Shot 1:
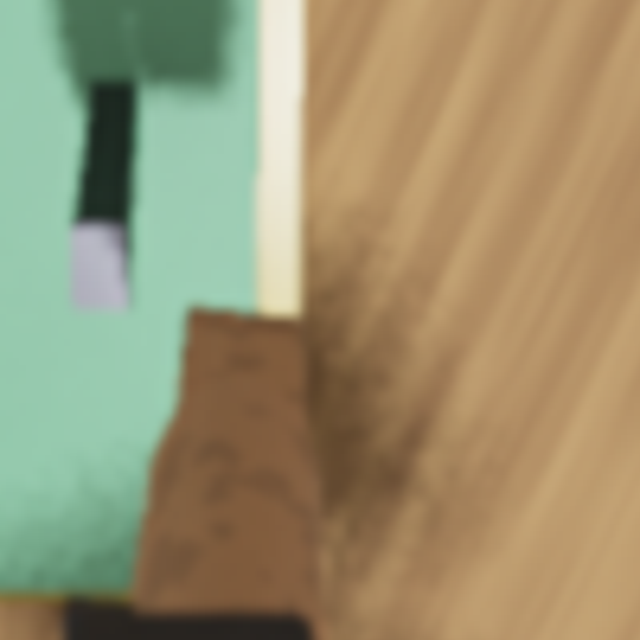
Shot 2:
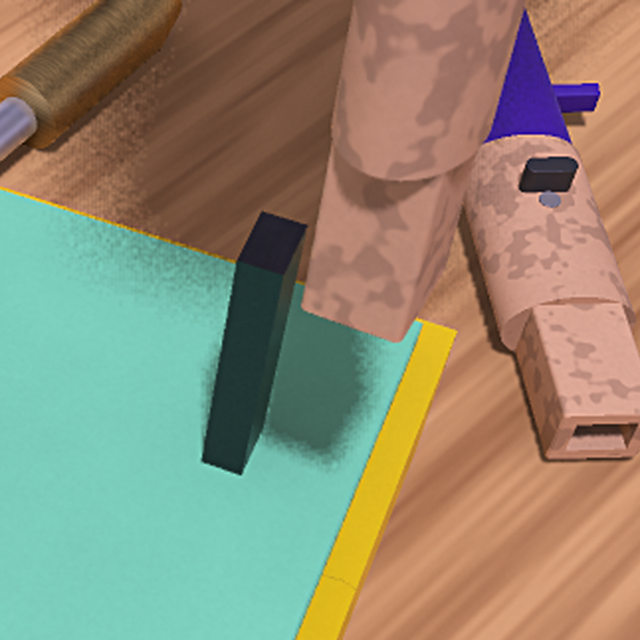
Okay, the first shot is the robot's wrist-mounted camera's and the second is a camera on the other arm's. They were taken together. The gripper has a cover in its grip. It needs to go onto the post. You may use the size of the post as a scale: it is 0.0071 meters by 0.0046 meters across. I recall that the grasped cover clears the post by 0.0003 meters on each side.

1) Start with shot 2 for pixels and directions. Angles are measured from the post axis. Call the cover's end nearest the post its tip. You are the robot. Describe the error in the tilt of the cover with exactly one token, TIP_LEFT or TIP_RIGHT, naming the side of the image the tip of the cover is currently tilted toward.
TIP_RIGHT
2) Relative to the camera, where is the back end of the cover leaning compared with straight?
Away from the camera
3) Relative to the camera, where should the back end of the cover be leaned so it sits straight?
Toward the camera
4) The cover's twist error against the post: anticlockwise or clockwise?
The twist error is clockwise.
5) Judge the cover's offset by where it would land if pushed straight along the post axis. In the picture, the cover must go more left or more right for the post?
More left
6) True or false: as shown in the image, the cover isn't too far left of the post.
True
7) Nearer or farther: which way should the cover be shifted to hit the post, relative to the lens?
Farther
